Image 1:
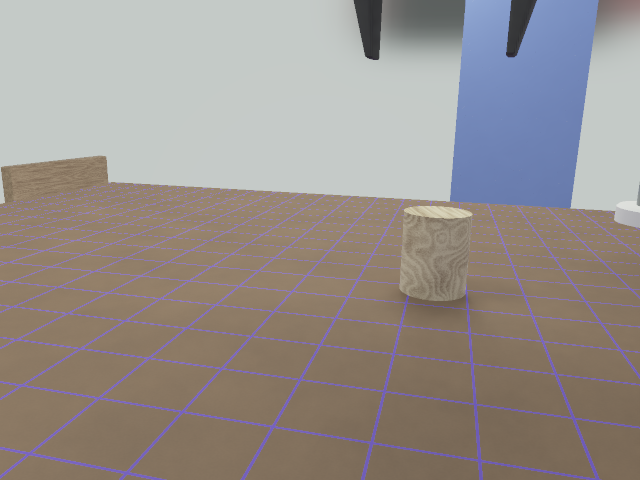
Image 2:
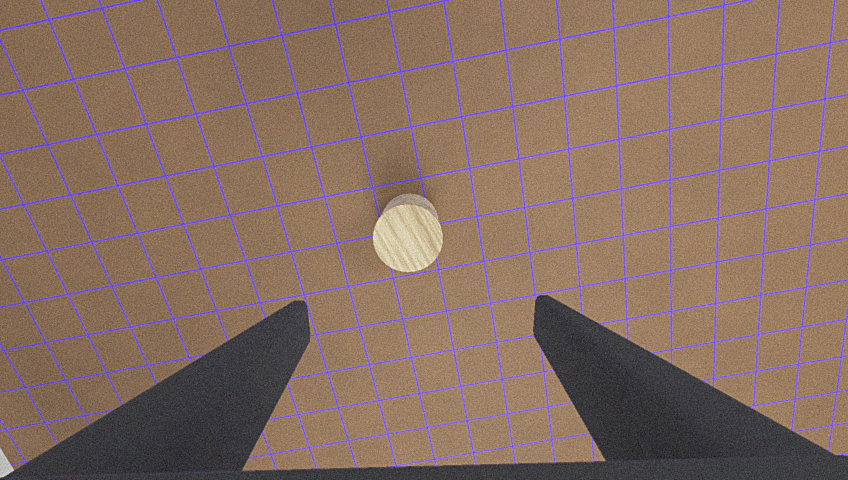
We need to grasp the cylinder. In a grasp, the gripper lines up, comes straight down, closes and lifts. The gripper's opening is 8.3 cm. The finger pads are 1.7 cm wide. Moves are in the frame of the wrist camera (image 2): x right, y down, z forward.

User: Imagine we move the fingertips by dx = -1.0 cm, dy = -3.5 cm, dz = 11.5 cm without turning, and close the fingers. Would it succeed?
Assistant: Yes
